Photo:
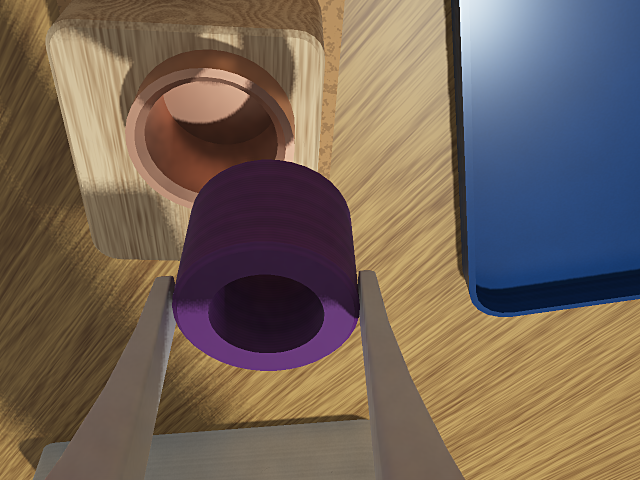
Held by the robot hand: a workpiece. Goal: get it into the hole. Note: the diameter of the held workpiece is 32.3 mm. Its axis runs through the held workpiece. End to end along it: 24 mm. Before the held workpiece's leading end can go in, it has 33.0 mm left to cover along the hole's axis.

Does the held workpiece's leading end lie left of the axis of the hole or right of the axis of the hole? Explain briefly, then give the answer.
Leading end at [271, 227], hole at [210, 146]
Gap along the axis ≈ 33.0 mm
Pushed straight in, it lands at [276, 140]
Its miss has a component of 63.9 px right
Scale that way ≈ 4.15 px/mm
Offset = 63.9 / 4.15 = 15.4 mm
=> Right
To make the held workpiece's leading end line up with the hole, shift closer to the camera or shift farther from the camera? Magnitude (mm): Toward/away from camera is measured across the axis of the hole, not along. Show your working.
Leading end at [271, 227], hole at [210, 146]
Gap along the axis ≈ 33.0 mm
Pushed straight in, it lands at [276, 140]
Its miss has a component of 15.5 px closer to the camera
Scale that way ≈ 3.52 px/mm
Offset = 15.5 / 3.52 = 4.4 mm
=> Farther, 4.4 mm
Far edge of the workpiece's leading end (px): [261, 283]
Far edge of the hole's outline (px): [206, 199]
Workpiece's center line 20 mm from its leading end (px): [267, 298]
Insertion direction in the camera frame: [-0.03, -0.65, 0.76]
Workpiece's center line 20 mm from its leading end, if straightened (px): [267, 298]
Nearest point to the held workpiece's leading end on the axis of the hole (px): [193, 233]
